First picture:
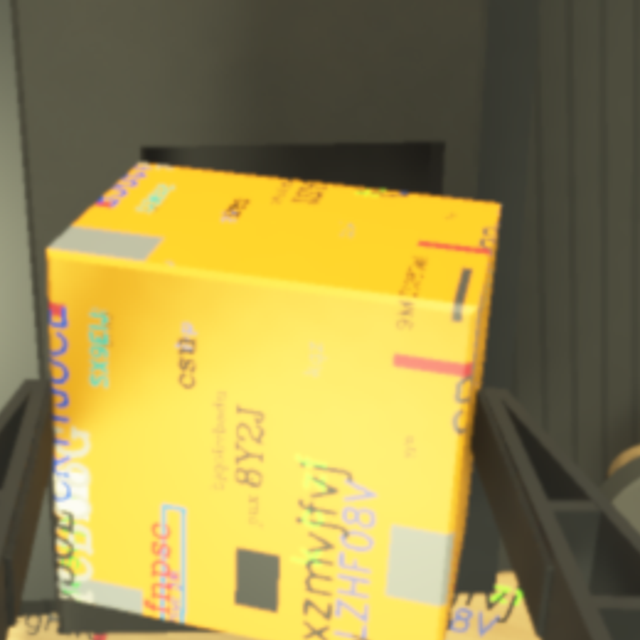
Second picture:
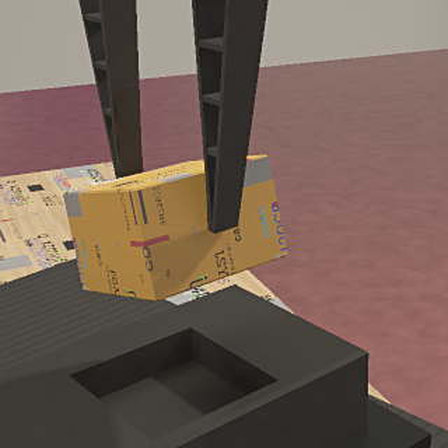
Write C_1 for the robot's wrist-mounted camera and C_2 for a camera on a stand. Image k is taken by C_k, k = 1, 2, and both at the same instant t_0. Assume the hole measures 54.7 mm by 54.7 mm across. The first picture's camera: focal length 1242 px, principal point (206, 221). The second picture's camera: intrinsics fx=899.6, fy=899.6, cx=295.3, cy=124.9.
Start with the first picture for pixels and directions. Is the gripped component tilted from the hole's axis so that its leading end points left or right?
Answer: right
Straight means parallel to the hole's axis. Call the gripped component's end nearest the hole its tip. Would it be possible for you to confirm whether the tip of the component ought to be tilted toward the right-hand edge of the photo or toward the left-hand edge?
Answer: It ought to be tilted toward the left-hand edge.
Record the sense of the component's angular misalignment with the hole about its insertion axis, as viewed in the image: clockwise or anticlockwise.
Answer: clockwise
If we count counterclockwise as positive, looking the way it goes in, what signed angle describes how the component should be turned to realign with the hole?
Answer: 2°
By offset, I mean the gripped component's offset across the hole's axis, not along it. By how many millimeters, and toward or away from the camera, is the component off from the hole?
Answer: 7 mm toward the camera.
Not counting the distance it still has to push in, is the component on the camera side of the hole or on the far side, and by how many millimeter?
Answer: On the camera side, 7 mm.
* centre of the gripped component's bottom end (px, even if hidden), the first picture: (305, 344)
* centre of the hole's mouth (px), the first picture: (291, 284)
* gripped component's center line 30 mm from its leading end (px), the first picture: (258, 442)
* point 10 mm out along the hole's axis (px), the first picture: (295, 306)
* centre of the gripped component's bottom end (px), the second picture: (184, 273)
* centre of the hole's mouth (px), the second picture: (173, 377)
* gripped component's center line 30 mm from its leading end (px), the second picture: (167, 192)
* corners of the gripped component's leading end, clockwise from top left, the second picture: (86, 290), (205, 251), (285, 256), (157, 301)
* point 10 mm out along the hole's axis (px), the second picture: (172, 353)
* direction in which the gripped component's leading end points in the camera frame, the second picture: [0.19, 0.98, 0.05]
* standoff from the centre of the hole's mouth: 0.039 m
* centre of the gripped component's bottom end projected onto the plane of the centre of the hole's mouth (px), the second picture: (188, 371)
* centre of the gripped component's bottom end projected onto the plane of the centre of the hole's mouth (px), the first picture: (291, 250)
